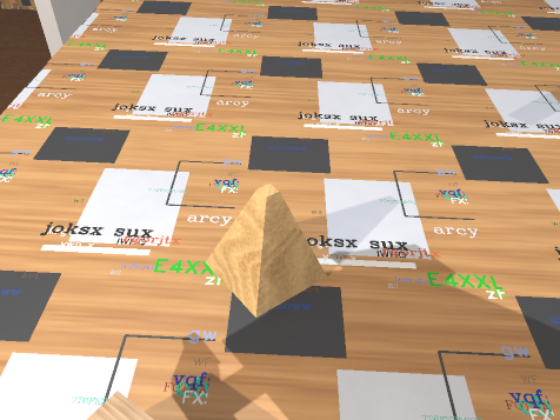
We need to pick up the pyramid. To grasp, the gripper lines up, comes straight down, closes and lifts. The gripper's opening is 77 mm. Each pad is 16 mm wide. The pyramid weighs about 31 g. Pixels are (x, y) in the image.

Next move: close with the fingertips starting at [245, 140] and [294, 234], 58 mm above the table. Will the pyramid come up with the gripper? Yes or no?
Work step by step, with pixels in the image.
Way in: clear.
Between the pads: nothing. They close 4 mm short of it.
Answer: No
